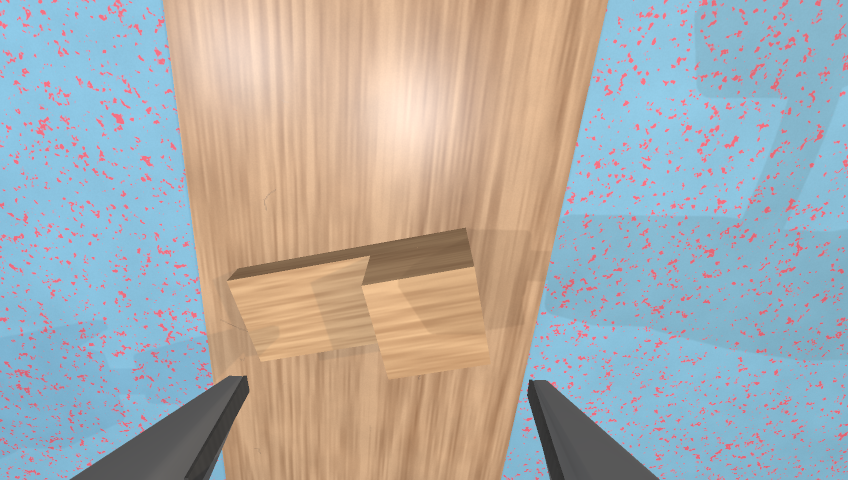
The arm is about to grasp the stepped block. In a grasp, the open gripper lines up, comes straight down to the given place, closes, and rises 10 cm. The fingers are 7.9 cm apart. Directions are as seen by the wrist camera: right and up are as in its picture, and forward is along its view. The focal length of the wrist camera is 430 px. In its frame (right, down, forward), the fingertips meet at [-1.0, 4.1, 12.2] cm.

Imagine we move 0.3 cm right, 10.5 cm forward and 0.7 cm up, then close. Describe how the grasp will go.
It's held firmly, and lifts cleanly.
